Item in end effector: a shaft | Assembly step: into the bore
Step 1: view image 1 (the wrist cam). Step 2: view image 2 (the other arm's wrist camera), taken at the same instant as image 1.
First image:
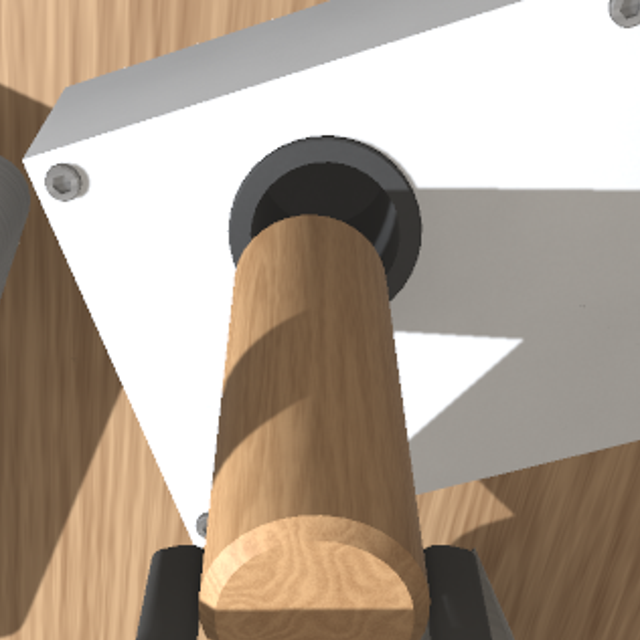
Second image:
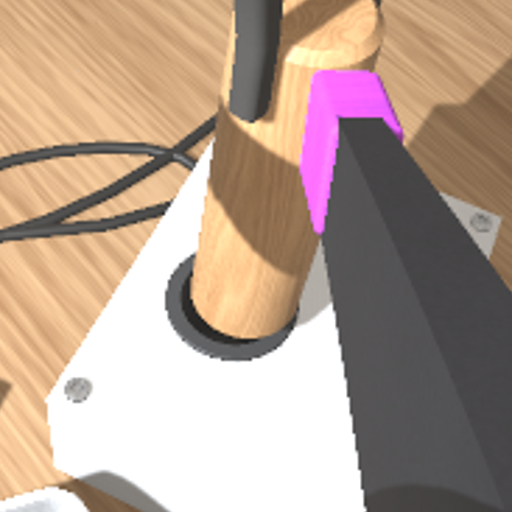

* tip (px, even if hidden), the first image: (310, 285)
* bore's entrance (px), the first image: (325, 237)
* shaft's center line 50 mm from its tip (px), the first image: (311, 428)
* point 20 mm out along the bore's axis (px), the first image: (326, 282)
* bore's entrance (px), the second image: (232, 299)
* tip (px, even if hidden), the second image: (244, 295)
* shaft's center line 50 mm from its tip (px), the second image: (275, 166)
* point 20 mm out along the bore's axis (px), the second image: (241, 256)
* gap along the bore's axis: 10.6 mm
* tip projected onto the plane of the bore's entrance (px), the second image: (239, 316)
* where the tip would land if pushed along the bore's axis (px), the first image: (310, 262)
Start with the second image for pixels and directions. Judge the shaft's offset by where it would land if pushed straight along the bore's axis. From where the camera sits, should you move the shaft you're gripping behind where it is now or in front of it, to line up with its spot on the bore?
Behind
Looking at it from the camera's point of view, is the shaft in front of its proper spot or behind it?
front
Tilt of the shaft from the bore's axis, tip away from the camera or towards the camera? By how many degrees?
towards, 0.3°
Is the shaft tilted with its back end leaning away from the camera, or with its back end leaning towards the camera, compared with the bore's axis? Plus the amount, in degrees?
away, 0.3°
